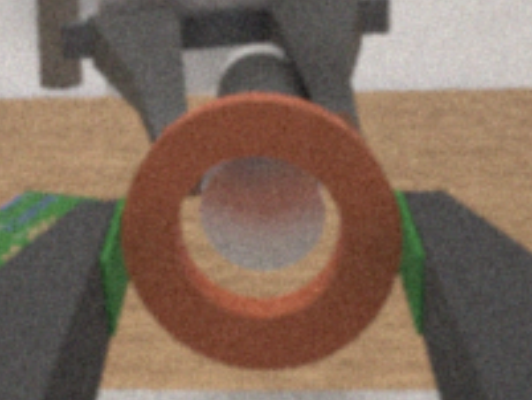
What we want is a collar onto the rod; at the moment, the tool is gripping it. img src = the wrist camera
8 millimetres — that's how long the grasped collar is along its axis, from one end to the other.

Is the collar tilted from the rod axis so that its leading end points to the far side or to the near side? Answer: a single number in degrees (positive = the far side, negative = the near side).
5.6
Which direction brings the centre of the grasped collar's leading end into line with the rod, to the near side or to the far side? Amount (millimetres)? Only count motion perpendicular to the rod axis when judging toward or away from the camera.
6.6 mm to the far side
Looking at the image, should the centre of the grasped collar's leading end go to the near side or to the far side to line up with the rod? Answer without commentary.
Far side
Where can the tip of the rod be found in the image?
[261, 212]
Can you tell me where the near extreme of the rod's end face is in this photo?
[261, 153]
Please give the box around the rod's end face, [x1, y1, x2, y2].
[199, 153, 325, 270]
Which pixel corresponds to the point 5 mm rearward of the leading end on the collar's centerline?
[258, 231]
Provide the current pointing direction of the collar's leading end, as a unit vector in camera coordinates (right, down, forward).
[0.15, -0.11, 0.98]
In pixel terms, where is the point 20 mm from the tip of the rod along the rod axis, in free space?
[262, 258]
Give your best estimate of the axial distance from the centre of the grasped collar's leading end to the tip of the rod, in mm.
21.5
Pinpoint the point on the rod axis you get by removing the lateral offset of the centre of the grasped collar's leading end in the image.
[262, 261]
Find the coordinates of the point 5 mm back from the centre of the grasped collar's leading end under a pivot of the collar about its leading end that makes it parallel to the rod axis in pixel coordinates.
[258, 234]
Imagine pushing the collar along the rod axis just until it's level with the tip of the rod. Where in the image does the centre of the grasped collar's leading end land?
[258, 178]
